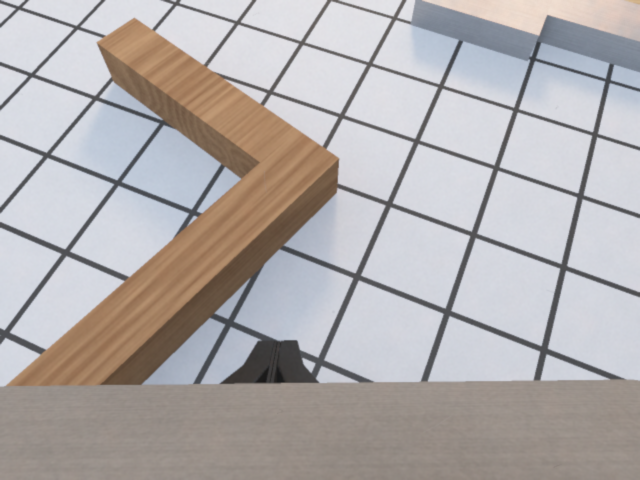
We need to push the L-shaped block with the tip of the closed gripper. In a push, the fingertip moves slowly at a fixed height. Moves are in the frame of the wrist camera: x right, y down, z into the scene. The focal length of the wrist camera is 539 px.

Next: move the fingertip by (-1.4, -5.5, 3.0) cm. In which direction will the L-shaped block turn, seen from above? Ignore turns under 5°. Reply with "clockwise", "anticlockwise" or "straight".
anticlockwise

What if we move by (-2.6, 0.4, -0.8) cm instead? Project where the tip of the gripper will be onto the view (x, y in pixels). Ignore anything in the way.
(182, 384)

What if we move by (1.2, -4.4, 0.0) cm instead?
(318, 211)

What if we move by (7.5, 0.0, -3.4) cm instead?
(600, 399)

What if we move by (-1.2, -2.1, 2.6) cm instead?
(249, 283)
